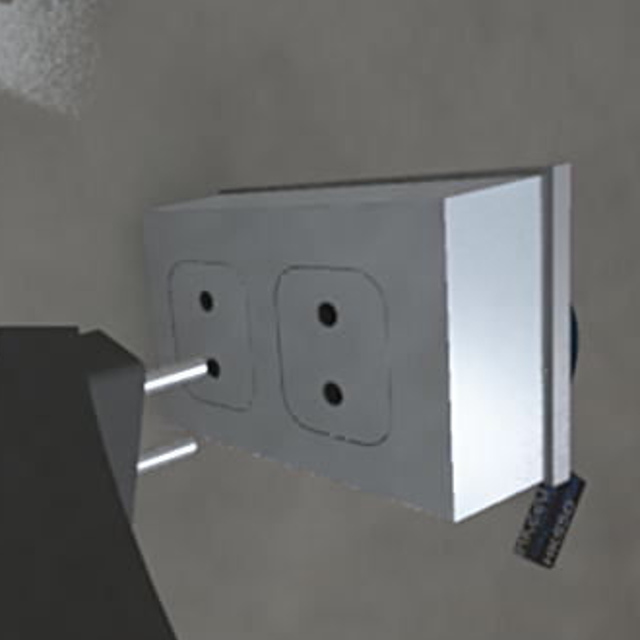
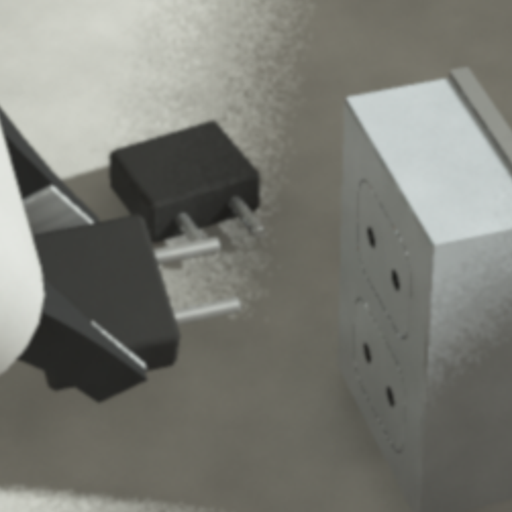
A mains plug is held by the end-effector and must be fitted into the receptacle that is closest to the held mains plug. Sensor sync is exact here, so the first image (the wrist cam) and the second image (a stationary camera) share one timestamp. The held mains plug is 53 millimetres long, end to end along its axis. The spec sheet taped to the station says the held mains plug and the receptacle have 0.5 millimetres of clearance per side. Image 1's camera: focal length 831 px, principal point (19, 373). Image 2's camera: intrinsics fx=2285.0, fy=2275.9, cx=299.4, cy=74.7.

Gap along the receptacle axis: 43.5 mm
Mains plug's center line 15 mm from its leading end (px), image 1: (134, 425)
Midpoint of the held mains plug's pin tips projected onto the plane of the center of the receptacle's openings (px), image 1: (348, 355)
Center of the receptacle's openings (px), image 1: (329, 354)
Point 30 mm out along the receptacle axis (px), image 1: (229, 387)
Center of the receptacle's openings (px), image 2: (383, 258)

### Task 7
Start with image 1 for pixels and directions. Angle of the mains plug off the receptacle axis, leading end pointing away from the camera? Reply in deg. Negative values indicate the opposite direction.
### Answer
0.0
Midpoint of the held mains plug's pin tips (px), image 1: (195, 405)

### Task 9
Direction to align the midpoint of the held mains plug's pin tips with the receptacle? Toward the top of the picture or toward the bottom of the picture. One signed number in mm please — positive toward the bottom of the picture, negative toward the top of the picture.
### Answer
-1.4

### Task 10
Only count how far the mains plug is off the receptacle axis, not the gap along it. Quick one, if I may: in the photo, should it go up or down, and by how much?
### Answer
Up, 1.4 mm

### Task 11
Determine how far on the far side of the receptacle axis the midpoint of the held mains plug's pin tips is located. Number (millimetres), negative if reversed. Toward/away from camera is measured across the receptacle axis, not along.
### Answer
-5.1

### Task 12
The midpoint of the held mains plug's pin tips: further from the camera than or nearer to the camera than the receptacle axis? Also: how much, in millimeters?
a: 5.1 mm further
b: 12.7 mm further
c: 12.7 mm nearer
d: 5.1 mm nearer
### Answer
d
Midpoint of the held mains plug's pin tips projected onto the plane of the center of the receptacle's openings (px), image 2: (383, 242)
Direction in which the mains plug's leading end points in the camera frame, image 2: [0.95, -0.18, 0.26]

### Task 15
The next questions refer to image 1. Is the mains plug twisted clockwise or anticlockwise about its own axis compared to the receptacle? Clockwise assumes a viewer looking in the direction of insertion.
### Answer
Clockwise
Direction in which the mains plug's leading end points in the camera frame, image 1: [0.88, -0.25, 0.41]
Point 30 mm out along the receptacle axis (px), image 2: (277, 280)
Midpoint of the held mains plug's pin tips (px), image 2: (228, 274)
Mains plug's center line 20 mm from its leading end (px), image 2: (155, 289)

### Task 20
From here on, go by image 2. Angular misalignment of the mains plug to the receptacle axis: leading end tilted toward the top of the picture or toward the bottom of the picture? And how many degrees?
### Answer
0.0°
